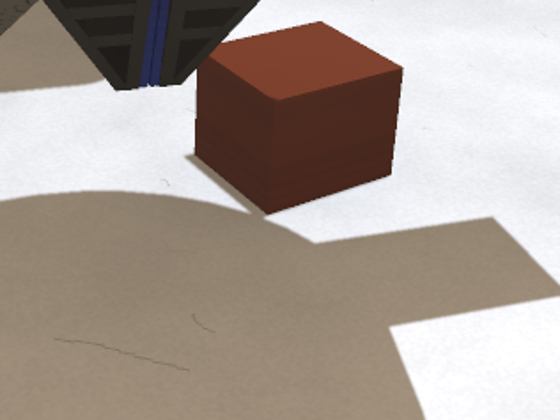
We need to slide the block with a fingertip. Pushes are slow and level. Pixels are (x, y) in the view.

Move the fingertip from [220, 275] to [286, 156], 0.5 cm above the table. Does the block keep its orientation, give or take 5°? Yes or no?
Yes
